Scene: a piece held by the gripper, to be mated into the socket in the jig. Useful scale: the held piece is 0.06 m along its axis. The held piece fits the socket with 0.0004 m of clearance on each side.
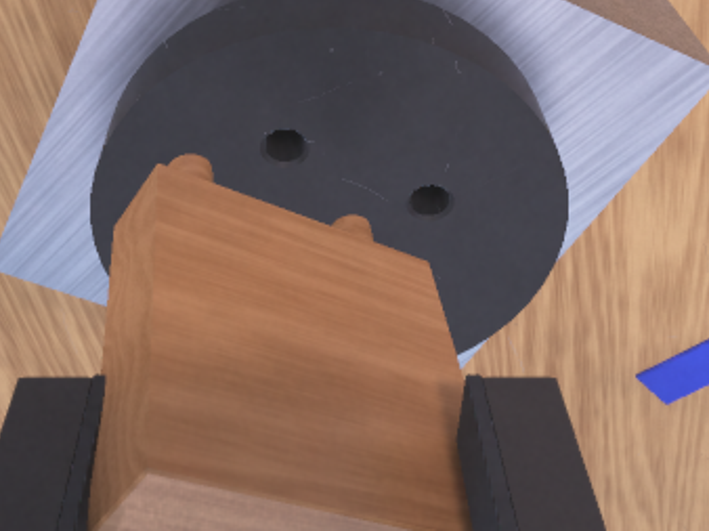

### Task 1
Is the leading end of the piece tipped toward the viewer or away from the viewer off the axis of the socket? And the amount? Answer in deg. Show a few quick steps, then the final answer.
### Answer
Leading end at [272, 199]
50 mm back along its center line: [304, 464]
If it were straight, that would be at [262, 453]
The difference has a component of 13.9 px away from the viewer
At about 4.44 px/mm, that's 13.9 / 4.44 = 3.1 mm
Its back end leans asin(3.1 / 50) = 4° that way, so its leading end points toward the viewer
Answer: 4° toward
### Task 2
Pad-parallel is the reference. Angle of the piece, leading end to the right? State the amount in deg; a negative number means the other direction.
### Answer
-6
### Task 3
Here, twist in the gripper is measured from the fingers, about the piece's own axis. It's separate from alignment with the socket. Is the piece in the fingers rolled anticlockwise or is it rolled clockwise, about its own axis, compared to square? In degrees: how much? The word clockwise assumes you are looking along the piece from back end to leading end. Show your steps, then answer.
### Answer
Across its leading end, its midline runs from [170, 161] to [365, 233]
Square in the fingers, that would run from [157, 207] to [385, 190]
So it's rolled about 32° clockwise
Answer: 32° clockwise
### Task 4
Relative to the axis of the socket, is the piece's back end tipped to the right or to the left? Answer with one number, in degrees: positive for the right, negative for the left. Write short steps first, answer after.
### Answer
Leading end at [272, 199]
50 mm back along its center line: [304, 464]
If it were straight, that would be at [262, 453]
The difference has a component of 40.8 px to the right
At about 7.37 px/mm, that's 40.8 / 7.37 = 5.5 mm
Its back end leans asin(5.5 / 50) = 6° that way, so its leading end points to the left
Answer: 6
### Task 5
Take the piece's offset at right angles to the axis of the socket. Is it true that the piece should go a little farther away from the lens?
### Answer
Yes
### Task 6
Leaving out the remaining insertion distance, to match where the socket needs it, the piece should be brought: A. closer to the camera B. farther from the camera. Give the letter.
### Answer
B
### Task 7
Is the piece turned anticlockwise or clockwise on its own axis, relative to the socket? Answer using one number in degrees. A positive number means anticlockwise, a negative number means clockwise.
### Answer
-6
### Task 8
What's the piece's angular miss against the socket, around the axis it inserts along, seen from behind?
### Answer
6 degrees clockwise
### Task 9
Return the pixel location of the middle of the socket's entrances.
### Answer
[358, 176]
